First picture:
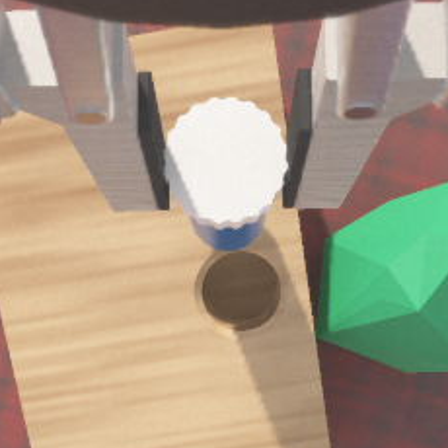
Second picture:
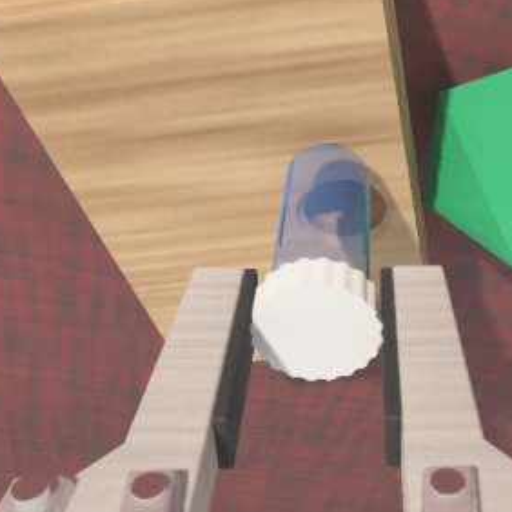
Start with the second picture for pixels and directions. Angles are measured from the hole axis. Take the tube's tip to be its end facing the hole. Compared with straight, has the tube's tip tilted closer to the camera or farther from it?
Farther from the camera.
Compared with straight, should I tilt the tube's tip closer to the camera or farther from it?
Closer to the camera.
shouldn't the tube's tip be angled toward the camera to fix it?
yes
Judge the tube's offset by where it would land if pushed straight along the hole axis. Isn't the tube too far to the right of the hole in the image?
No
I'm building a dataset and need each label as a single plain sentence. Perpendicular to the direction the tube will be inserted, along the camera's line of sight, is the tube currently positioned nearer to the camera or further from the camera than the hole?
It is positioned nearer to the camera.
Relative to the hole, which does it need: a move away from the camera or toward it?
away
